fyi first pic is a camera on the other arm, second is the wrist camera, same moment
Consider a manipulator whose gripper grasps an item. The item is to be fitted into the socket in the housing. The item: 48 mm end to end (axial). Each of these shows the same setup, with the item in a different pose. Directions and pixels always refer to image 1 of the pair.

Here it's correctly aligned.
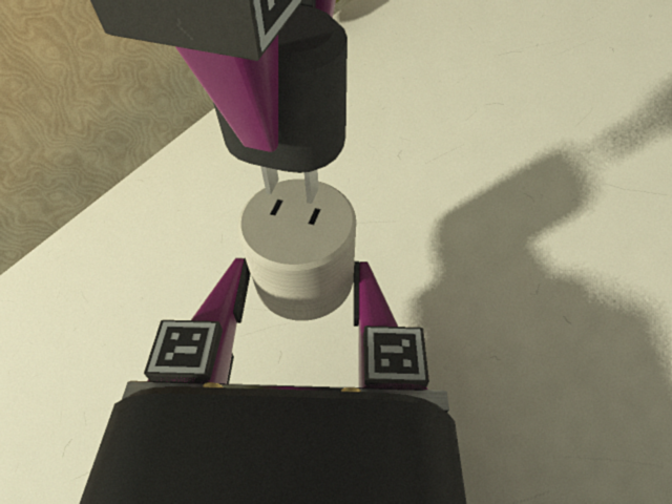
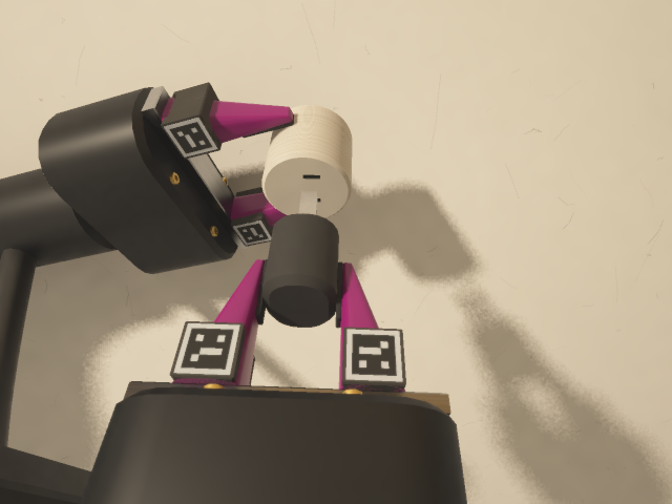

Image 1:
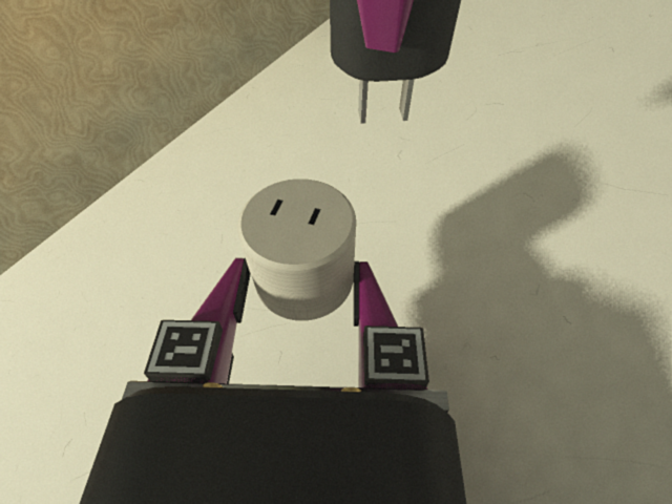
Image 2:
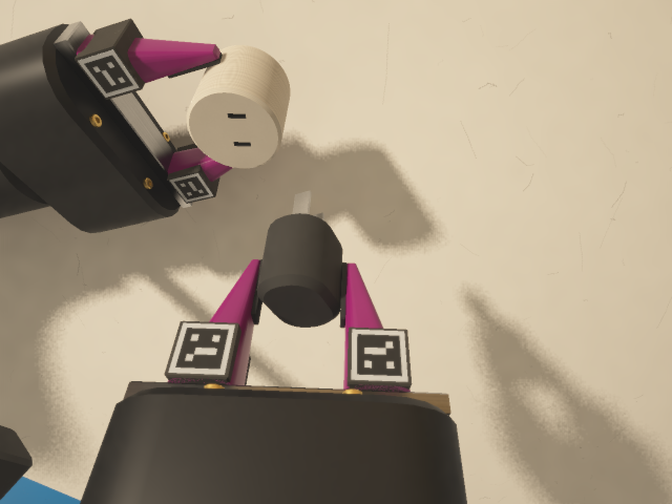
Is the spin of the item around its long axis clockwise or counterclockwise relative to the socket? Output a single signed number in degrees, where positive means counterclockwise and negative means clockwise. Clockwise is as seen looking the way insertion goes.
23
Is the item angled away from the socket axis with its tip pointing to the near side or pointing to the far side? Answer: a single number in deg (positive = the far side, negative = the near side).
0
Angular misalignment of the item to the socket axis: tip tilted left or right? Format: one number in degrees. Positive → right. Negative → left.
0
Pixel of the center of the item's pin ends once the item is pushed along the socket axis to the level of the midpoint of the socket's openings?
(377, 164)

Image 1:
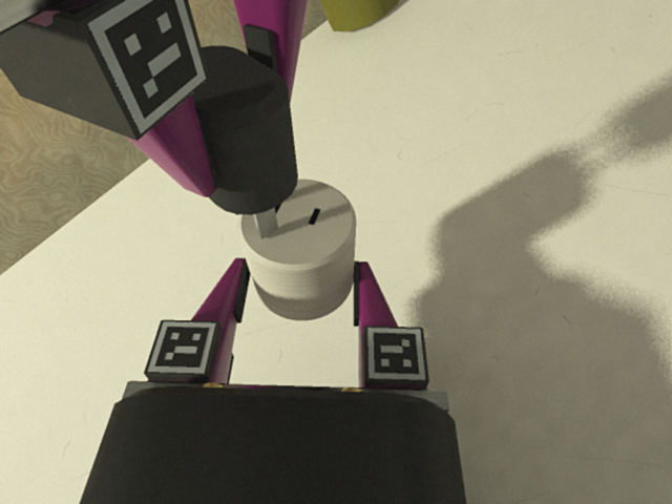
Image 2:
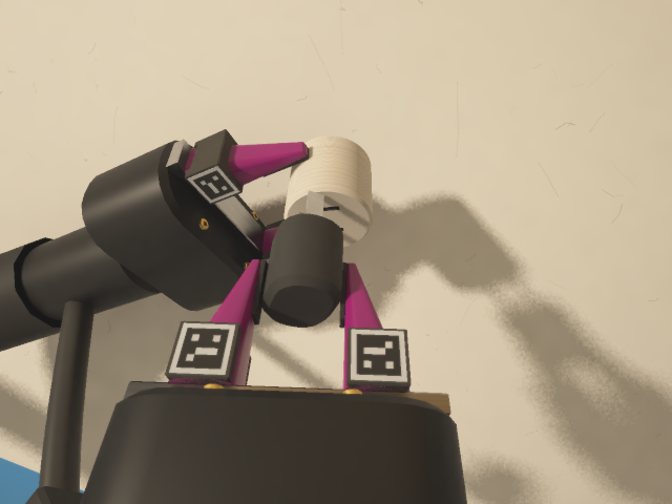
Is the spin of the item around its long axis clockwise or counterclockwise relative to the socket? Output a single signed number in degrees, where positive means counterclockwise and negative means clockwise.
-30
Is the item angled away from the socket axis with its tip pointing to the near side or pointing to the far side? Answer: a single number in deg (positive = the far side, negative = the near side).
0
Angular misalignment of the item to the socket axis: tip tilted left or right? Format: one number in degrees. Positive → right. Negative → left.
0
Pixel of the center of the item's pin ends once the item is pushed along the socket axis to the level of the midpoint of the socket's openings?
(256, 222)

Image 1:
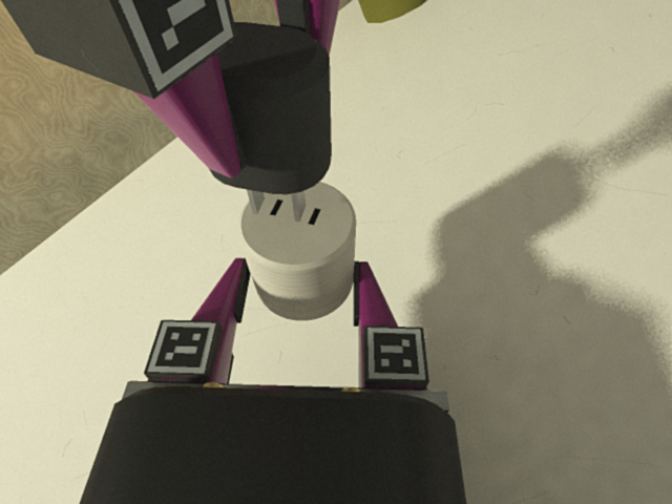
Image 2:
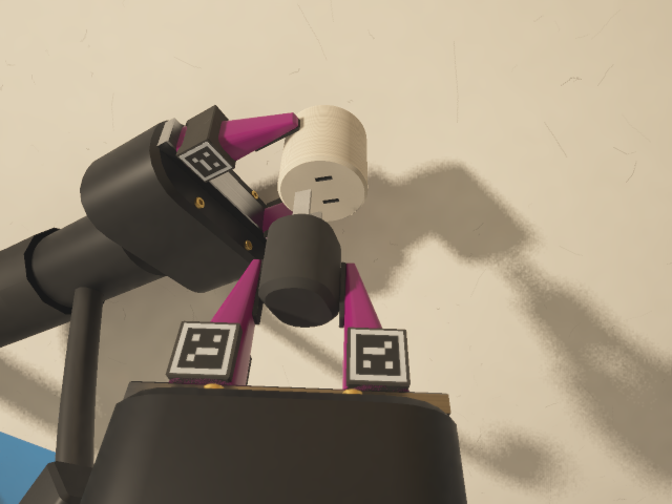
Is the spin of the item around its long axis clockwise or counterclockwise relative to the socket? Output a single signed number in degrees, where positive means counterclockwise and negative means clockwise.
4
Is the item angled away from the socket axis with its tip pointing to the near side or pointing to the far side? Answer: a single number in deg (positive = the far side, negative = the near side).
0
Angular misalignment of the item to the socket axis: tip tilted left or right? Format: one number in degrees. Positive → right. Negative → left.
0
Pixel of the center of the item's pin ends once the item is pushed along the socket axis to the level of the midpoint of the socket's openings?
(282, 226)
